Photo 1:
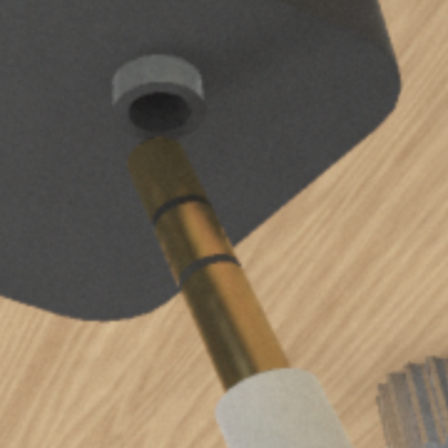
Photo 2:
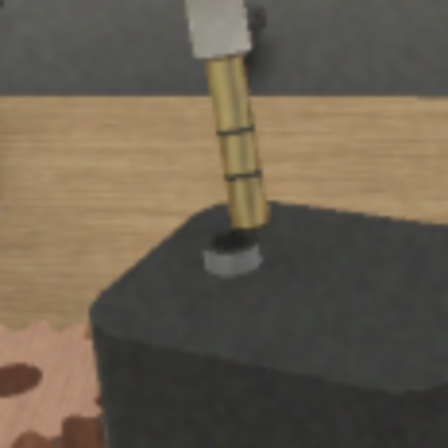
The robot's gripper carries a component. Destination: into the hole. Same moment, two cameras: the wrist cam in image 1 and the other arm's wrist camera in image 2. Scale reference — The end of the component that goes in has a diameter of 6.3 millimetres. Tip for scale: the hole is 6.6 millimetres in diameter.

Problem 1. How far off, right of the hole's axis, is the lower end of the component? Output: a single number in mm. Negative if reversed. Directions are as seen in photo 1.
-1.1
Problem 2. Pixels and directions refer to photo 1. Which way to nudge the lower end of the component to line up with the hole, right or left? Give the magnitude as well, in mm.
1.1 mm right
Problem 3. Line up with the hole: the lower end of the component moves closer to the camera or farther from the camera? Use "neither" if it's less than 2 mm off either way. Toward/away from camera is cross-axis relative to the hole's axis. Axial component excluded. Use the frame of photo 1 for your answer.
closer
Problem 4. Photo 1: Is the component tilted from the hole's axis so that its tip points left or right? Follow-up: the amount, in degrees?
15° left
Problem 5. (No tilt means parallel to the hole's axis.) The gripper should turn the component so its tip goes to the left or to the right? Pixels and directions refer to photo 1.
So the tip goes to the right.
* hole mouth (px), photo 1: (159, 112)
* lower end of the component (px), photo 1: (152, 152)
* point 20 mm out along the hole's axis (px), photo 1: (174, 274)
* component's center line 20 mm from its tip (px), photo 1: (223, 305)
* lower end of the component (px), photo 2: (252, 229)
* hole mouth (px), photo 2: (230, 241)
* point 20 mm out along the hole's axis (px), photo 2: (218, 132)
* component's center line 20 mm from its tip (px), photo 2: (232, 112)
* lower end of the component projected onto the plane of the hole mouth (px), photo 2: (253, 241)
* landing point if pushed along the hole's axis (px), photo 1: (150, 135)
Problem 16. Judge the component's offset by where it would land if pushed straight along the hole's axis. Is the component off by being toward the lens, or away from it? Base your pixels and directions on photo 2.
Toward the lens, 0.8 mm.
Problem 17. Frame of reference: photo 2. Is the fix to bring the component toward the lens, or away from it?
Away from the lens, 0.8 mm.
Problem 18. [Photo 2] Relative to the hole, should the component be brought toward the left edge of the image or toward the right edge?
It should be brought toward the left edge.
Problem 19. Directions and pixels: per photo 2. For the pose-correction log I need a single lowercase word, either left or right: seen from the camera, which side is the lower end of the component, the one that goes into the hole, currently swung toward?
right
